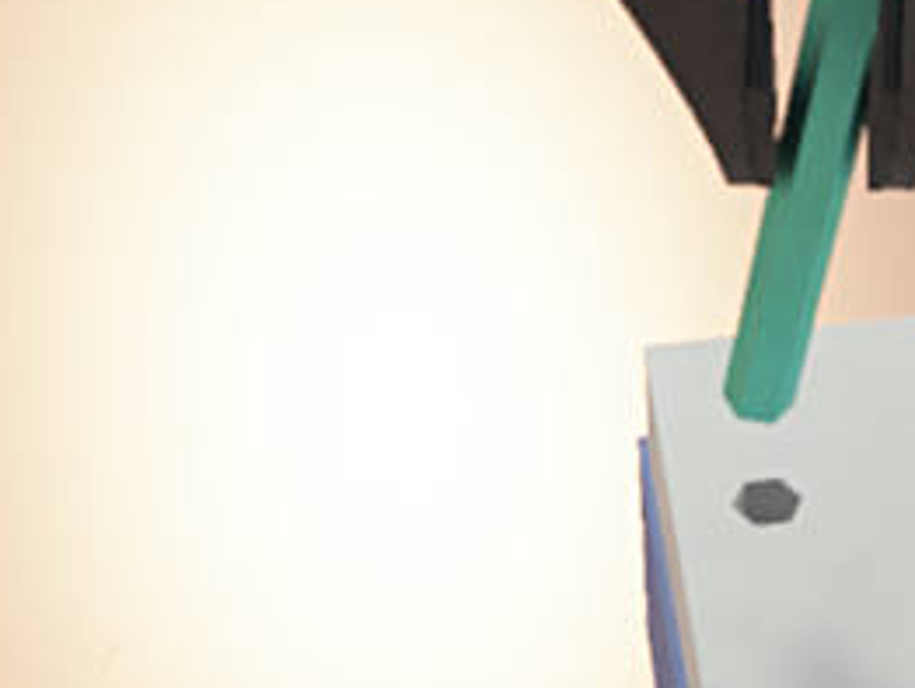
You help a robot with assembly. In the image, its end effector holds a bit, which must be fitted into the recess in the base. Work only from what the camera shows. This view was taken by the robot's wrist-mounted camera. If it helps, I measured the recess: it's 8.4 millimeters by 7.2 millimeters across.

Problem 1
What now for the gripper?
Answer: Swing the bit's top 9° left and 3° away from the camera, pivoting on its lower end. Turn it 12° counterclockwise, as seen from its top. Move the bit 1 mm right and 3 mm away from the camera. Then guide it straight in.
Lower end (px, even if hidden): (756, 402)
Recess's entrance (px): (767, 501)
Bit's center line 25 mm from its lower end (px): (798, 229)
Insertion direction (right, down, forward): [-0.01, 0.80, 0.61]
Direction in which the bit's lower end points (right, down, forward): [-0.18, 0.76, 0.63]
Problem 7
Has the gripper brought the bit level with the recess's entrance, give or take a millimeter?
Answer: No
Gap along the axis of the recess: 18 mm
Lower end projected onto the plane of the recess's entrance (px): (756, 521)
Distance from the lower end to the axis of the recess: 3 mm
